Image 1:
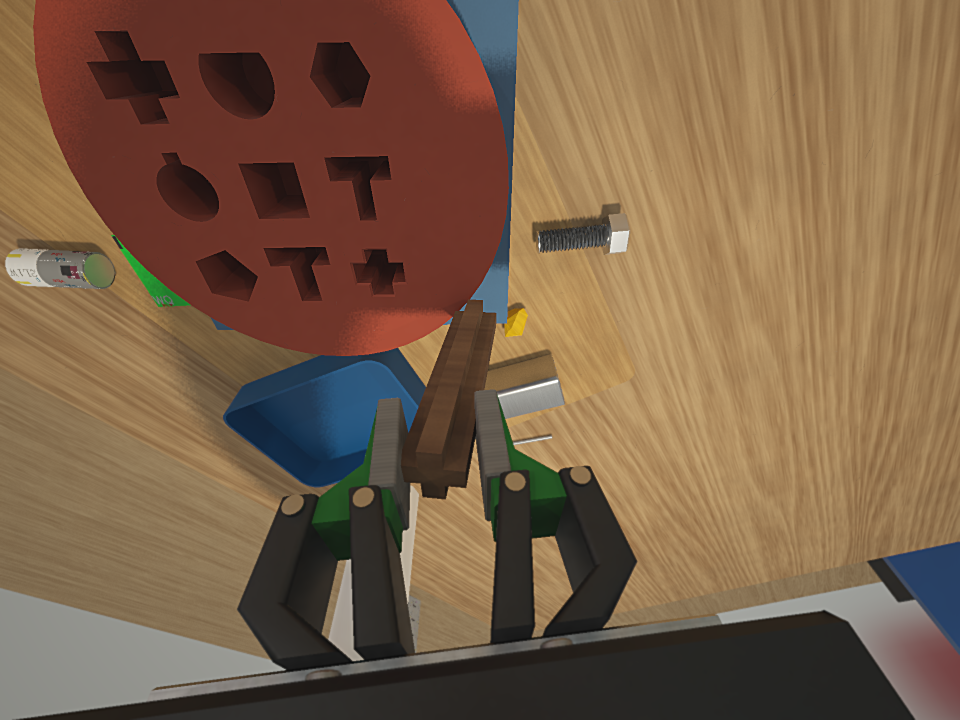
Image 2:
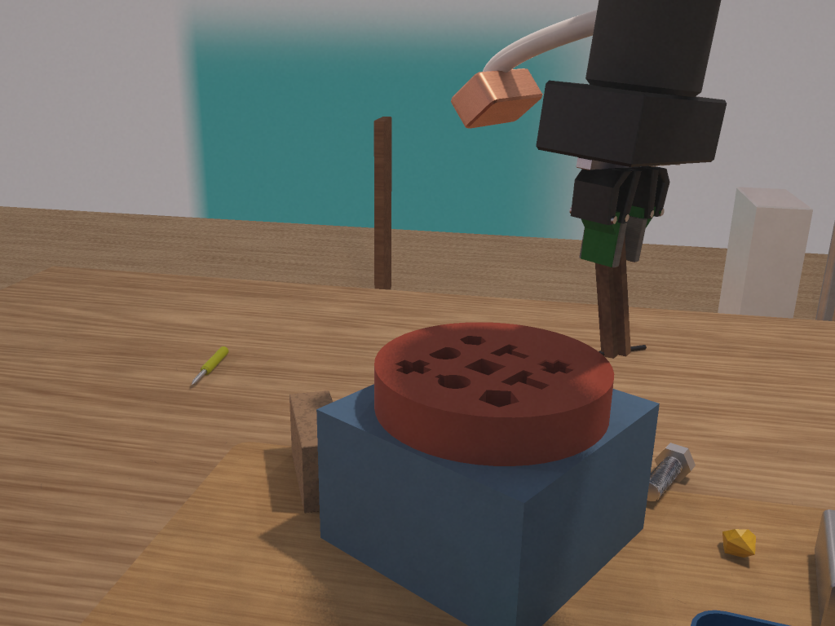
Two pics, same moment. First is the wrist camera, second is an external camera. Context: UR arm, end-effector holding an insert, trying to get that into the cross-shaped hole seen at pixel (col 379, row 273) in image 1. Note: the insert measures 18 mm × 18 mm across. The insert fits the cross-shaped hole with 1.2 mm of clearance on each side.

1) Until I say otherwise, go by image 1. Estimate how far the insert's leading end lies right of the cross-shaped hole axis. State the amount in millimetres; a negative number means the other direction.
43

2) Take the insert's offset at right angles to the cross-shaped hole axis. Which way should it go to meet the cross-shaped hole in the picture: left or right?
Left

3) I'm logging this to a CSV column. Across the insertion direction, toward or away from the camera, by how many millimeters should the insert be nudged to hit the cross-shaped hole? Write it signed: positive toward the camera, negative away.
11

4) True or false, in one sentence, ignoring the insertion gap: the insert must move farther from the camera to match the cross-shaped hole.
False, it must not move farther from the camera.

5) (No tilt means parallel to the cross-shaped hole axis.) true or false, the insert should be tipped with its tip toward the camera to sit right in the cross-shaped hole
true

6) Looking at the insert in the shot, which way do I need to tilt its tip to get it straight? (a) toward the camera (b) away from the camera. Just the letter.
a

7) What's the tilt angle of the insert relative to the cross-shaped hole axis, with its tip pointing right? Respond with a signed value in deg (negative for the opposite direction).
9

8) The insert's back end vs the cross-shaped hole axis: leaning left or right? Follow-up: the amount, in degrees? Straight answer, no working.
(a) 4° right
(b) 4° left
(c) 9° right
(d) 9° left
d
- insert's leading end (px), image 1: x=475, y=318
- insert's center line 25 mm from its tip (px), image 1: x=467, y=349
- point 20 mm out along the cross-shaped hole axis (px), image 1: x=369, y=298
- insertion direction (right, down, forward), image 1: [-0.02, -0.64, 0.77]
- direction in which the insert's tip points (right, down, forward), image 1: [0.13, -0.56, 0.82]
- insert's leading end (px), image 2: x=615, y=352
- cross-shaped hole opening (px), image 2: x=556, y=366
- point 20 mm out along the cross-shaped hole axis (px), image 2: x=558, y=337
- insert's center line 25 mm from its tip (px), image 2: x=613, y=317
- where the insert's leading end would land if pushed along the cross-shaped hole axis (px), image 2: x=615, y=357
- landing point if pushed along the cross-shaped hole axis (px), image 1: x=475, y=313

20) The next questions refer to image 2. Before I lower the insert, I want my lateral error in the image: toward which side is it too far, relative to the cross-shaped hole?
The right.

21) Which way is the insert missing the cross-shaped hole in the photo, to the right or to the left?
It's missing it to the right.

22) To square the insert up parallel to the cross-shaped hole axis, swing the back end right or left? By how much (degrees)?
8° right
